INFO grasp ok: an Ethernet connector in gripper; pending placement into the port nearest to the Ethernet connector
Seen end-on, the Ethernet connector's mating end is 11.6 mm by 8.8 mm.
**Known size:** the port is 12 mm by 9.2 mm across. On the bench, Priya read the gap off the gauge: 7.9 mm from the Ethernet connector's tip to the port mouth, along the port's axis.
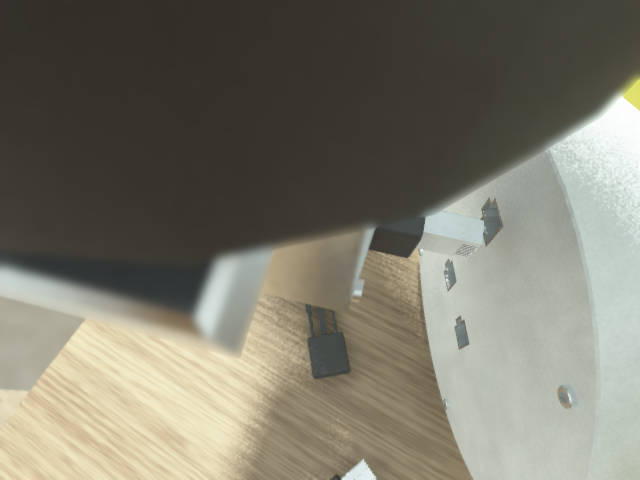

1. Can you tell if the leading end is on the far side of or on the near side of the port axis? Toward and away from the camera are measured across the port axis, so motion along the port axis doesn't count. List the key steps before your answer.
Leading end at [474, 240], port at [490, 223]
Gap along the axis ≈ 7.9 mm
Pushed straight in, it lands at [505, 238]
Its miss has a component of 13.6 px to the near side
Scale that way ≈ 1.55 px/mm
Offset = 13.6 / 1.55 = 8.8 mm
Final answer: Near side
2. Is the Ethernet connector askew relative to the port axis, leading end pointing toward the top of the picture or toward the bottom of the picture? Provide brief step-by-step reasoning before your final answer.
Leading end at [474, 240]
20 mm back along its center line: [399, 224]
If it were straight, that would be at [398, 245]
The difference has a component of 21.1 px toward the top of the picture
At about 3.73 px/mm, that's 21.1 / 3.73 = 5.7 mm
Its tail end leans asin(5.7 / 20) = 17° that way, so its leading end points toward the bottom of the picture
Final answer: Down
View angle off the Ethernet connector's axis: 74°
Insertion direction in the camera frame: [1.00, -0.07, -0.05]
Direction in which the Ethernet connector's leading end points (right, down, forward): [0.97, 0.22, -0.10]
